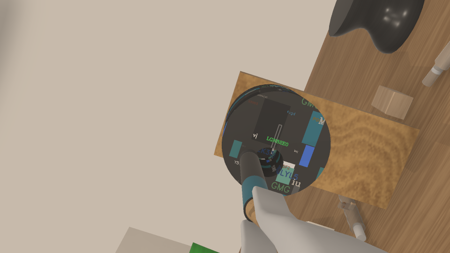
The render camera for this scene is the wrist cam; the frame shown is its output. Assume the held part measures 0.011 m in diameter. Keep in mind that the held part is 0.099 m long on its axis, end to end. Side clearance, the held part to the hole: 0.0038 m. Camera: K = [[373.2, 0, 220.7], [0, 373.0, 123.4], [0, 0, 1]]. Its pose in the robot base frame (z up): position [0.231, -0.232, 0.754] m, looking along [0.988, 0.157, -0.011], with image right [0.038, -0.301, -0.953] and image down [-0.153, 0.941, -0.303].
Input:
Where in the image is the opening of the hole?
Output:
[268, 162]

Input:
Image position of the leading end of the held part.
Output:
[248, 157]

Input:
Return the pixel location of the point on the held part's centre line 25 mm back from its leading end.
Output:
[250, 168]

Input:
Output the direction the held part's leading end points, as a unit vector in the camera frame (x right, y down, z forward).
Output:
[0.03, -0.13, 0.99]

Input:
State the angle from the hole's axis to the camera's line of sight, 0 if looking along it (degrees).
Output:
17°

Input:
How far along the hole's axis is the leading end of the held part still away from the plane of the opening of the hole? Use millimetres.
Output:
7 mm

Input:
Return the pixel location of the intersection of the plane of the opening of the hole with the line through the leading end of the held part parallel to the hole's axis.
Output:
[248, 154]

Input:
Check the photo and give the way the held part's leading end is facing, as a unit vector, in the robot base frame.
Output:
[1.00, 0.02, 0.00]

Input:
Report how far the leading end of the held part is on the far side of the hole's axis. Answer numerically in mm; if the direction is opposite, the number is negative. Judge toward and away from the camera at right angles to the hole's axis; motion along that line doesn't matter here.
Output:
-7

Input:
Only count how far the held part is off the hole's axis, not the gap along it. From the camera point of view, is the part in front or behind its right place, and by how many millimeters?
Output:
In front, 7 mm

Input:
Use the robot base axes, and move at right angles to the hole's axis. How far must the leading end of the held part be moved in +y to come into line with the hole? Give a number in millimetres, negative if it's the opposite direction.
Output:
1

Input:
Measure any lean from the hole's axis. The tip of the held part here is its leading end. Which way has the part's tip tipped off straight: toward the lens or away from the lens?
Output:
Away from the lens, by 2°.

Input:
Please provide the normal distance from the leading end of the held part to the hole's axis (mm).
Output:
13 mm
